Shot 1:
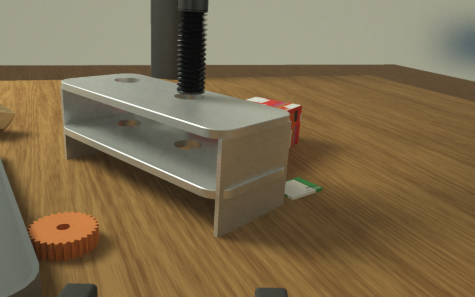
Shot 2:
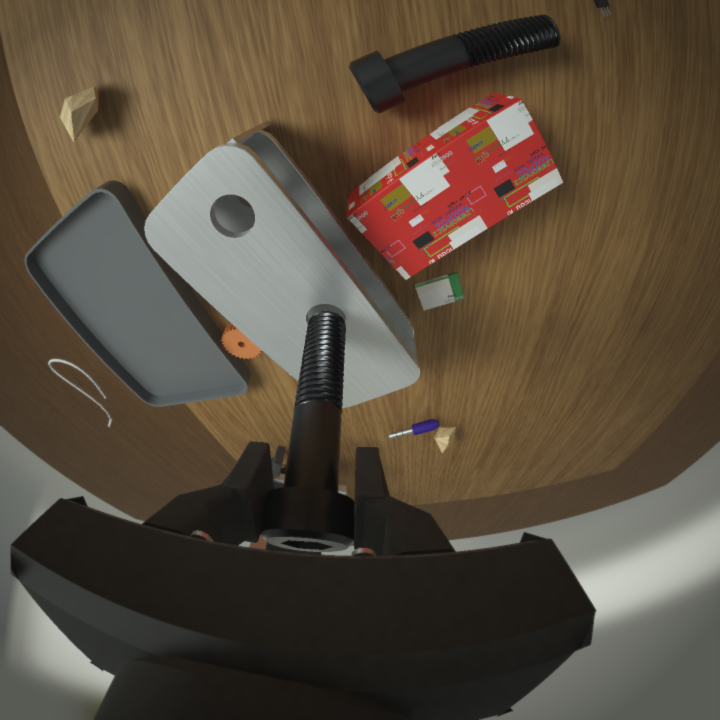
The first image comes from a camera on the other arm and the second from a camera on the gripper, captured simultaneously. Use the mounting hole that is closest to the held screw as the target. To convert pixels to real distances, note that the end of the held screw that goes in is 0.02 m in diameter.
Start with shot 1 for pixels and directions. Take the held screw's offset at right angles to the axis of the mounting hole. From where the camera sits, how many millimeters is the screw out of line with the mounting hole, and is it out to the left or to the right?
1 mm, to the right
